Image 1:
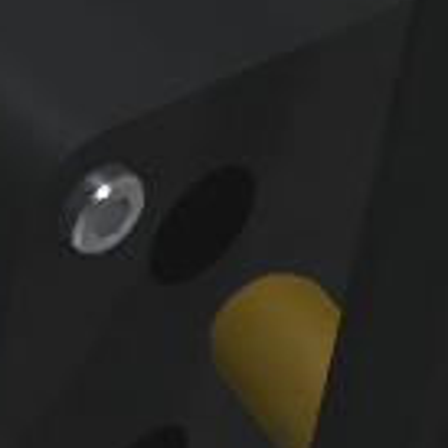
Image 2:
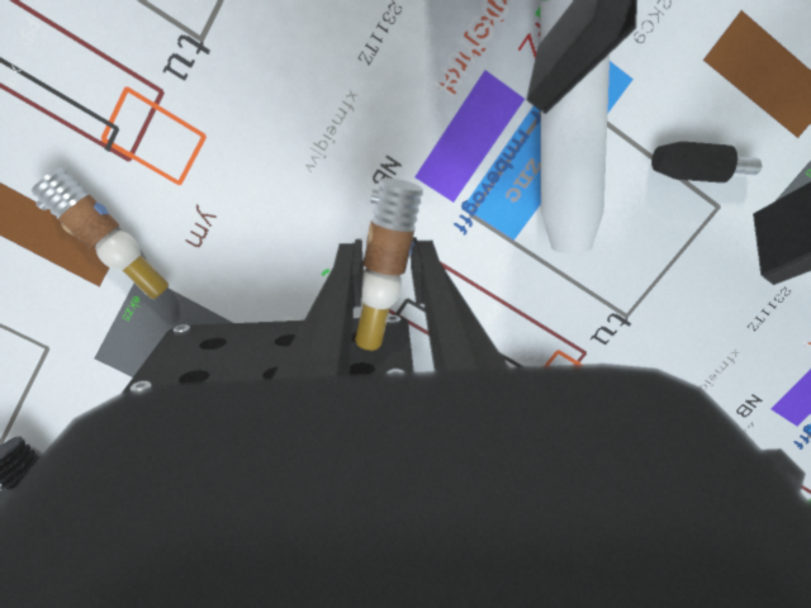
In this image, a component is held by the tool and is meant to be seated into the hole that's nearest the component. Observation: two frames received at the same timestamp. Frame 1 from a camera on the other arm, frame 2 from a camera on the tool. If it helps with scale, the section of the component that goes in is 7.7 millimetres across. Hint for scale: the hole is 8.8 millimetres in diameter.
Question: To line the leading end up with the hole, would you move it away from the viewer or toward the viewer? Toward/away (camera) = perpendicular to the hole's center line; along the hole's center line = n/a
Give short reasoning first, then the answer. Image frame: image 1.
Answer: Image 1: leading end at (259, 317), hole at (202, 226)
Image 2: leading end at (367, 344), hole at (360, 369)
Let g be the gap along the axis, d the offset away from image 1's camera, and s the offset downward in image 1
s ≈ 2.1 mm
In image 1 it looks 6.2 mm out along the axis: 0.87 g + 0.49 d = 6.2
In image 2 it looks 2.7 mm across the axis (right is positive): -0.67 d + 0.75 s = 2.7
Solving: g = 8.1 mm, d = -1.7 mm
Answer: Away
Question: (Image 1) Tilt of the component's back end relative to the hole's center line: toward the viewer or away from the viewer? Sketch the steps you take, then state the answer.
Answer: If it were straight, the component would be seen about 63° from end-on
It's seen about 53° from end-on
Its back end leans 63 - 53 = 10° toward the viewer, so its leading end points away from the viewer
Answer: Toward
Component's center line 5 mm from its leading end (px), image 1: (302, 369)
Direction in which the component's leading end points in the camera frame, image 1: [-0.37, -0.70, 0.62]
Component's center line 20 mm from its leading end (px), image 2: (381, 281)
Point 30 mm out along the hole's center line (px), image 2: (354, 274)
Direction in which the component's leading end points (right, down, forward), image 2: [-0.21, 0.91, 0.37]
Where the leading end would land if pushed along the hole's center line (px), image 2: (369, 368)
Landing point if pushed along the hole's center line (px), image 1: (169, 245)
